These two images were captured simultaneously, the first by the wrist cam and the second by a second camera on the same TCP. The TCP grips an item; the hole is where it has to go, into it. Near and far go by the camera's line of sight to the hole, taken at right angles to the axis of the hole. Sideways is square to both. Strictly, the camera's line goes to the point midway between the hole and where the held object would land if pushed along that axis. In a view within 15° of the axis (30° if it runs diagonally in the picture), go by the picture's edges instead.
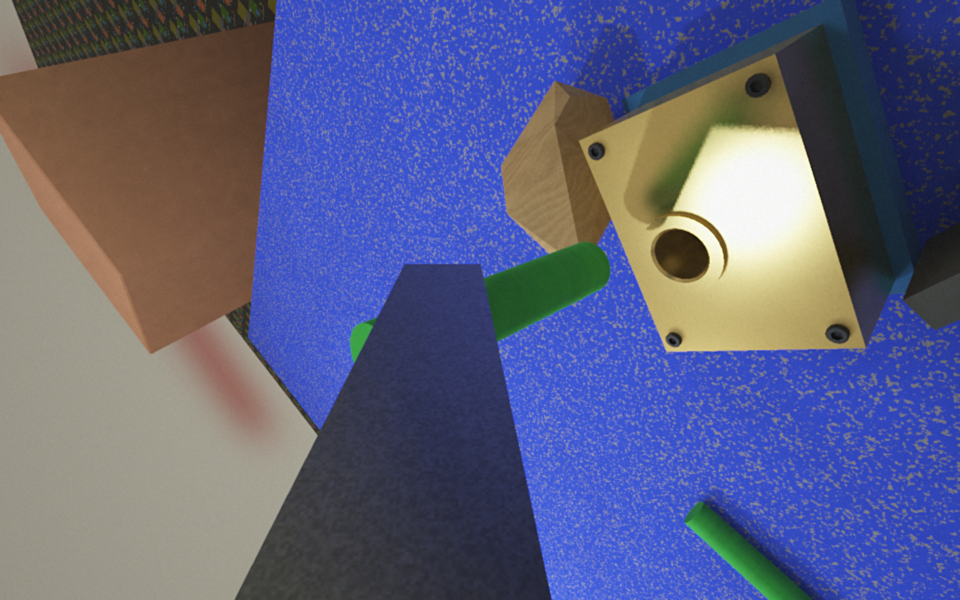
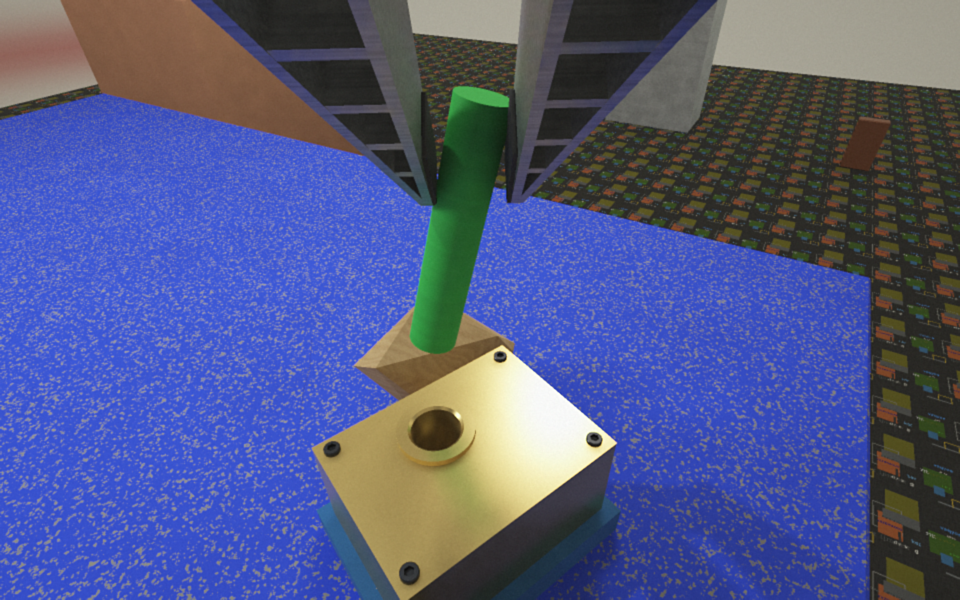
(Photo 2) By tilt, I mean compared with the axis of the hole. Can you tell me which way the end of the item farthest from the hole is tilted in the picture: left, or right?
Right

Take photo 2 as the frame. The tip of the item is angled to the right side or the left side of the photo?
It is angled to the left side.

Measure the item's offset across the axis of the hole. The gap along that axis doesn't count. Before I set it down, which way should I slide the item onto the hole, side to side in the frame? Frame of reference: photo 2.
Left

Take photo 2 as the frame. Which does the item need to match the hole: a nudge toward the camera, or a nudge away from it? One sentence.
It needs a nudge toward the camera.
